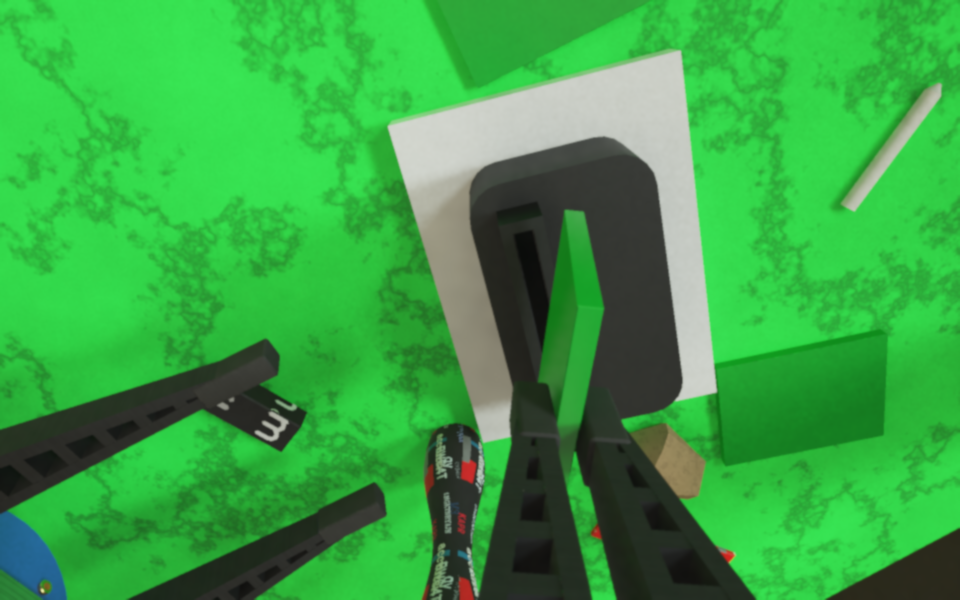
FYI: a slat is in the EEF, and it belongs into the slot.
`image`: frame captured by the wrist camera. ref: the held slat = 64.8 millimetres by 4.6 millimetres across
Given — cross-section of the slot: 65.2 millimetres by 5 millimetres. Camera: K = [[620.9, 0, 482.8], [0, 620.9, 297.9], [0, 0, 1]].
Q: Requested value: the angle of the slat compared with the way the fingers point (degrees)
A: 10
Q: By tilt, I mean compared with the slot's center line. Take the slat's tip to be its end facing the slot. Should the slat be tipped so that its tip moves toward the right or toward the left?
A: Its tip should move toward the left.
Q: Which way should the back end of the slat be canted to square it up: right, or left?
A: It should be canted right.
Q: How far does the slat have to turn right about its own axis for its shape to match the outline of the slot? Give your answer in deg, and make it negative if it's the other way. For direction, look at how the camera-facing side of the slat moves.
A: -19
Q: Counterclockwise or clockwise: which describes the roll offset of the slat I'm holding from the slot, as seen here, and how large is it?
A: Clockwise, 19°.
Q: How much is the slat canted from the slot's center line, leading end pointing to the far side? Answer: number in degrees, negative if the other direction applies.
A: -2
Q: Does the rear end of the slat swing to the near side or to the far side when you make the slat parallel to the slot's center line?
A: Near side
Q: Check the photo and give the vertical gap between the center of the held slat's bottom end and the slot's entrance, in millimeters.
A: 10
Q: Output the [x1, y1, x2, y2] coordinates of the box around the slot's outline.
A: [514, 230, 576, 432]
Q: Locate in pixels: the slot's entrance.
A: (547, 339)
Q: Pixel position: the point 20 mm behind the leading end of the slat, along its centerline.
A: (558, 369)
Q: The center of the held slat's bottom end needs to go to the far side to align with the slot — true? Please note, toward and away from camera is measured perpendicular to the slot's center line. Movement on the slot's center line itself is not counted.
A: Yes
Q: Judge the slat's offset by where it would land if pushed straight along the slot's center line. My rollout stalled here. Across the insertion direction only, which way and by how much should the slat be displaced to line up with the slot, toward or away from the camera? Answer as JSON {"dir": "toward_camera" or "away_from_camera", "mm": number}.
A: {"dir": "away_from_camera", "mm": 9}
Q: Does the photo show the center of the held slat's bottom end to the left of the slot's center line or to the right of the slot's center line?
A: Right
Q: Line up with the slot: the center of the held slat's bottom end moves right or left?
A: Left
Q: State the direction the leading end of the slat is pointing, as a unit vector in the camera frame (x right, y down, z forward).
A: [0.07, -0.47, 0.88]
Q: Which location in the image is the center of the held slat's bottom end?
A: (555, 326)
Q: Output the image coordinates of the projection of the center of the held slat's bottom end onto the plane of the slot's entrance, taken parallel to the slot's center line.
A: (550, 310)
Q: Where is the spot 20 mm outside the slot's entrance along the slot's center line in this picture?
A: (556, 376)
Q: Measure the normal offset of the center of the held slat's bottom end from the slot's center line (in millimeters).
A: 9
